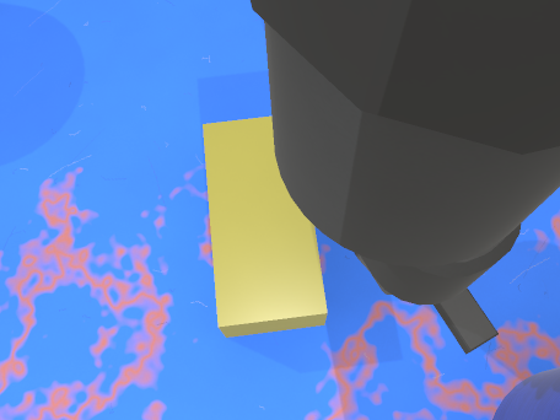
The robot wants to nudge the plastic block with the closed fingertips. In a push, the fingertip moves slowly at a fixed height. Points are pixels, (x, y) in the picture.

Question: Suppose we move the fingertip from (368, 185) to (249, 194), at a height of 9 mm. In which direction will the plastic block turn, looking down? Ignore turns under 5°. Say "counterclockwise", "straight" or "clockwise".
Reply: counterclockwise
